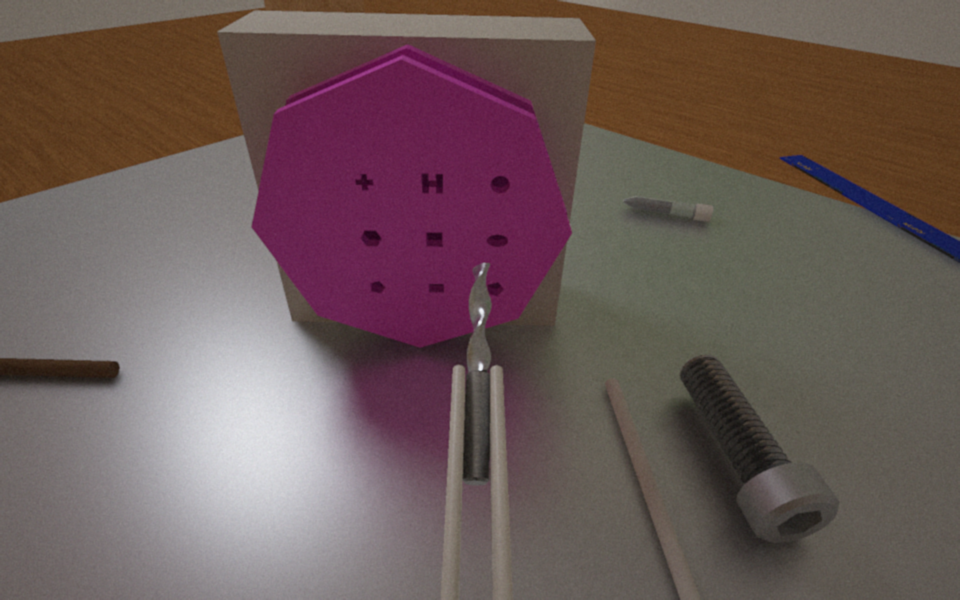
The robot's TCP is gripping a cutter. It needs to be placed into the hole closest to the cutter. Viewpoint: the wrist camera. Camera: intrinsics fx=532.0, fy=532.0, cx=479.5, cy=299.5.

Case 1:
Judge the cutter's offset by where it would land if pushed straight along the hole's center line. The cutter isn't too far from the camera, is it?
No, it isn't.
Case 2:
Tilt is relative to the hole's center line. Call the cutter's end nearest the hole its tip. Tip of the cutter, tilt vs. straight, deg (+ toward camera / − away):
21.0°
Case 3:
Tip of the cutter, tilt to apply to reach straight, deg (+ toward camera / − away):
-21.0°
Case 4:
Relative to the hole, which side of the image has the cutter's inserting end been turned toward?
Right
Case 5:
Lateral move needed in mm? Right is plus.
8 mm
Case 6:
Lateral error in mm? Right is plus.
-8 mm
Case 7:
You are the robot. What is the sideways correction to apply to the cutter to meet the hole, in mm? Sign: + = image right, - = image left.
+8 mm
